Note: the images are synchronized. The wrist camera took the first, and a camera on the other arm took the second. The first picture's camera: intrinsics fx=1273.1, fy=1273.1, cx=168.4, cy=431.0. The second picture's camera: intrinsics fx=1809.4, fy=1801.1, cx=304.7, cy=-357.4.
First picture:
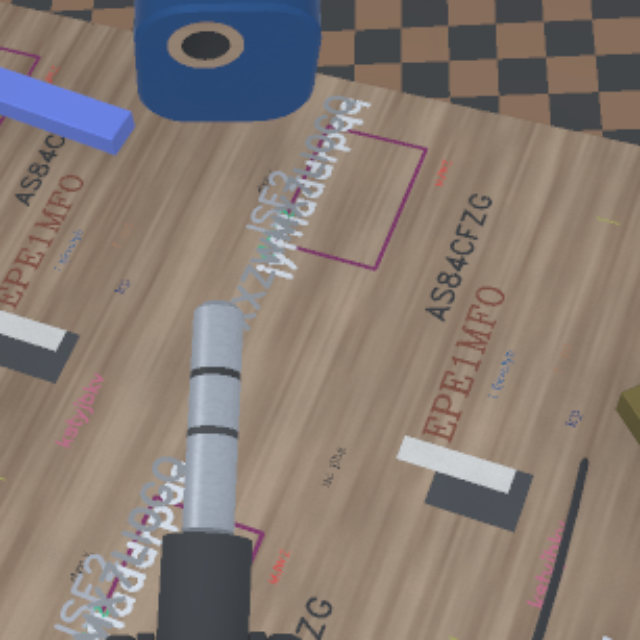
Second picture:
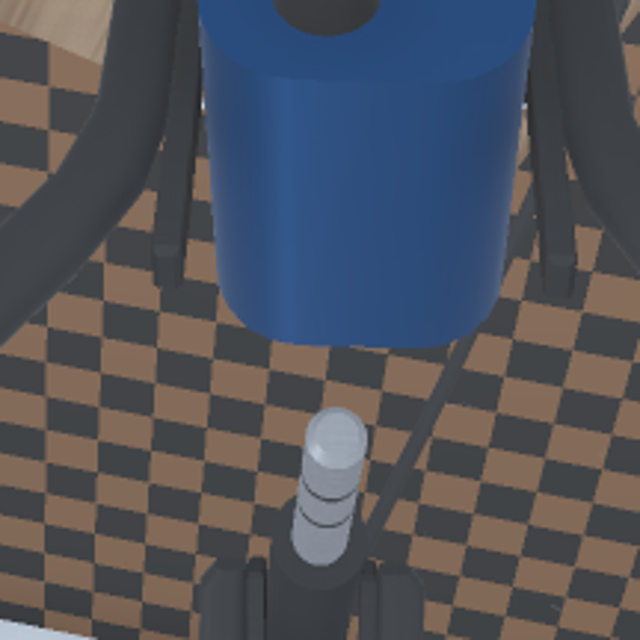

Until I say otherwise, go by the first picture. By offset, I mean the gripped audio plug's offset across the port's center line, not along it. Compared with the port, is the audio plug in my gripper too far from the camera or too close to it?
It's too far from the camera.

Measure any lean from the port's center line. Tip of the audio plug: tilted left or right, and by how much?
Right by 3.7°

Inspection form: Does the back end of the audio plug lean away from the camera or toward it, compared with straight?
The back end leans 4.0° away from the camera.

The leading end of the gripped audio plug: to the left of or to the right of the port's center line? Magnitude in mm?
Right, 1 mm
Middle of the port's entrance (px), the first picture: [205, 45]
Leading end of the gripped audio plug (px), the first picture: [219, 306]
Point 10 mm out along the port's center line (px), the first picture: [206, 110]
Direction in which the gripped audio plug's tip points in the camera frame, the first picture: [0.06, -0.97, 0.24]
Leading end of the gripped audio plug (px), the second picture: [337, 434]
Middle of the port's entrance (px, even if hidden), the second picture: [325, 265]
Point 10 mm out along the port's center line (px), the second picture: [325, 323]
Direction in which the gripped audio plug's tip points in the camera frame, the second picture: [0.06, -0.71, -0.70]
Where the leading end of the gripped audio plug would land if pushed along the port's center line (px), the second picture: [339, 239]
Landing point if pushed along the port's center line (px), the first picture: [214, 56]
